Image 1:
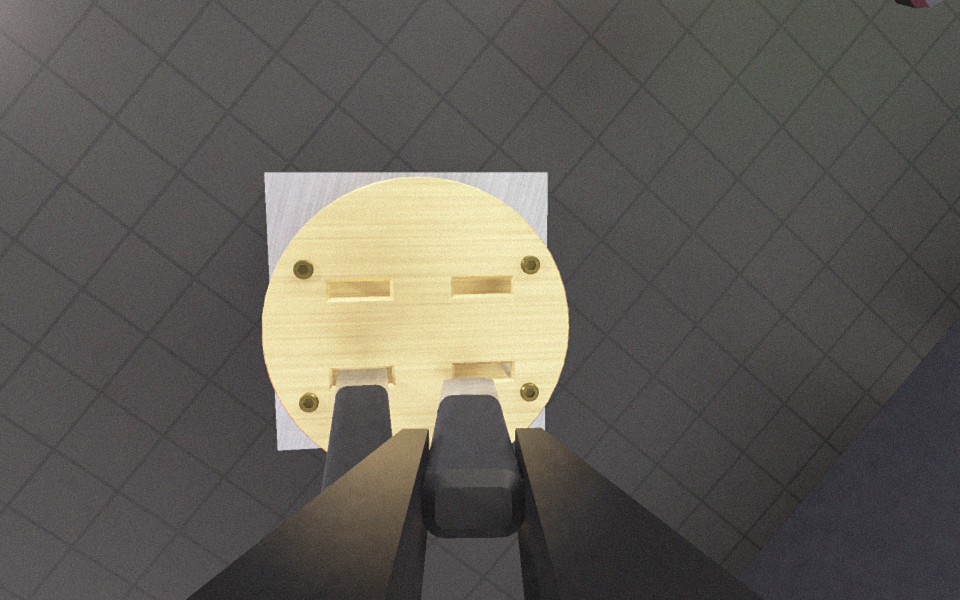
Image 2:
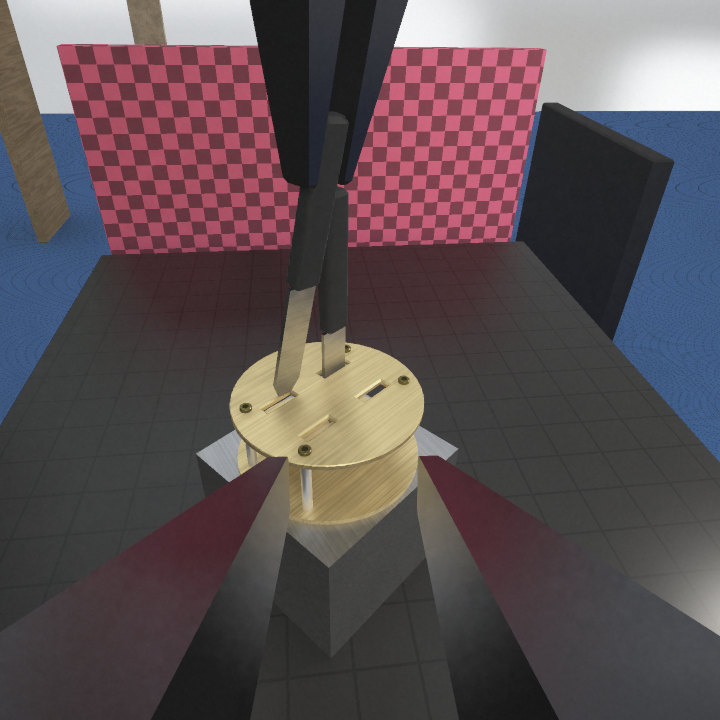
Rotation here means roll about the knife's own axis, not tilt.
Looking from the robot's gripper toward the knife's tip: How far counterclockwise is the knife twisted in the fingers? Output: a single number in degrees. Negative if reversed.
0

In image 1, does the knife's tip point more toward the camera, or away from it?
Away
